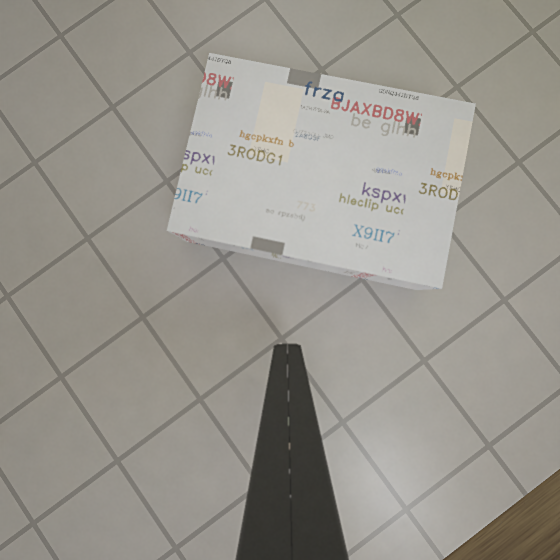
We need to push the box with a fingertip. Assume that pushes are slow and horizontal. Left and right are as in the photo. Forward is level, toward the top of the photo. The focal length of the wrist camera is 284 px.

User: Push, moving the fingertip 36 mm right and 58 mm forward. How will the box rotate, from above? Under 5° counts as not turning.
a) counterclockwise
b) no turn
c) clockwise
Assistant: a
